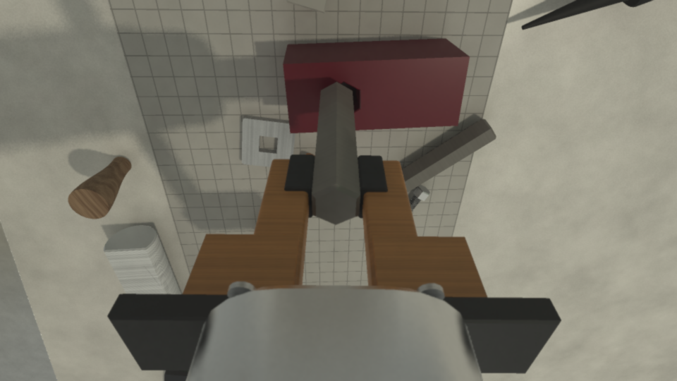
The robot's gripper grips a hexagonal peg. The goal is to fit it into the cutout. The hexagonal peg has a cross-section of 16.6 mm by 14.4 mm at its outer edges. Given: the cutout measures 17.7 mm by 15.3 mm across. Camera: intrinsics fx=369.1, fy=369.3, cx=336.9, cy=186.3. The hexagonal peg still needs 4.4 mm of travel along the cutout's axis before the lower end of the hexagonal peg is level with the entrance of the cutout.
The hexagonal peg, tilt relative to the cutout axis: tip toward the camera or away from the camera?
toward
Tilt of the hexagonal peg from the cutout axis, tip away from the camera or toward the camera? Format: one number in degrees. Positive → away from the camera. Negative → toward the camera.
-3
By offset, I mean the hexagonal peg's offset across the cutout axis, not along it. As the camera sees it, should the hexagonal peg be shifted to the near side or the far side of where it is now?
the far side
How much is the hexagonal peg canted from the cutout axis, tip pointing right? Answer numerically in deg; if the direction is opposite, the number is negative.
4
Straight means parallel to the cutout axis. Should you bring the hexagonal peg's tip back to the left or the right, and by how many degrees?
The left, 4°
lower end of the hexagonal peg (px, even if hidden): [336, 98]
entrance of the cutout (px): [344, 100]
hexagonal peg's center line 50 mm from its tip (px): [336, 157]
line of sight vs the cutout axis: 21°
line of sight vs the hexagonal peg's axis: 24°
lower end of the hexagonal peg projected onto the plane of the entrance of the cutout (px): [335, 94]
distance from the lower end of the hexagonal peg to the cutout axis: 4.9 mm
